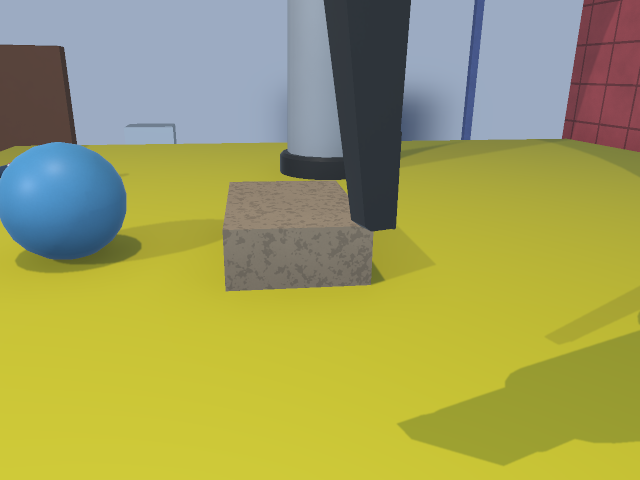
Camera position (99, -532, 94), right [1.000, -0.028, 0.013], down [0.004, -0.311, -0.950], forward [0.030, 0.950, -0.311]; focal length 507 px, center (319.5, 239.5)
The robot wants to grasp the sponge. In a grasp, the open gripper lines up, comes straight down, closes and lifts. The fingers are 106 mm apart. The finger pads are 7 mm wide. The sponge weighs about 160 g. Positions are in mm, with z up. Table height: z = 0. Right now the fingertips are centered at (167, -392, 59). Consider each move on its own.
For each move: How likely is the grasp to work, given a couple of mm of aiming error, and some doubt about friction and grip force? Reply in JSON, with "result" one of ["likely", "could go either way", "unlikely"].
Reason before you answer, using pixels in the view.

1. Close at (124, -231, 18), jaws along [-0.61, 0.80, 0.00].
Open fingertips: (294, 189) and (412, 224)
Their height above the table: 18 mm
Way in: clear.
The fingers overlap it by 11 mm from their tips.
They meet a corner or a slope.
That's too steep for friction to hold.
Answer: {"result": "unlikely"}

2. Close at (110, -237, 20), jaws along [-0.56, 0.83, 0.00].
Open fingertips: (277, 187) and (383, 224)
Their height above the table: 20 mm
Way in: clear.
The fingers overlap it by 9 mm from their tips.
They meet a corner or a slope.
That's too steep for friction to hold.
Answer: {"result": "unlikely"}

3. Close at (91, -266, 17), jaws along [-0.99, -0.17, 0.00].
Open fingertips: (189, 226) and (383, 217)
Their height above the table: 17 mm
Way in: clear.
The fingers overlap it by 12 mm from their tips.
Width at the pads: 67 mm
Once gripped, the pads press on it head-on.
Weight: about 160 g
Center of mass: (290, 226), 2 mm horizontally from the middle of where it's gripped
The pads can hold that.
Answer: {"result": "likely"}

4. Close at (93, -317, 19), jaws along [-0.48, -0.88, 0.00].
Open fingertips: (218, 292) and (341, 221)
Their height above the table: 19 mm
Way in: a finger hits the sponge at (337, 203).
Answer: {"result": "unlikely"}

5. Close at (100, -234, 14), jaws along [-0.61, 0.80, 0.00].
Open fingertips: (260, 196) and (369, 233)
Their height above the table: 14 mm
Way in: clear.
The fingers overlap it by 15 mm from their tips.
They meet a corner or a slope.
That's too steep for friction to hold.
Answer: {"result": "unlikely"}

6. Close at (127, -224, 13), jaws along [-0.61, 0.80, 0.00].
Open fingertips: (299, 194) and (414, 229)
Their height above the table: 13 mm
Way in: clear.
The fingers overlap it by 16 mm from their tips.
They meet a corner or a slope.
That's too steep for friction to hold.
Answer: {"result": "unlikely"}
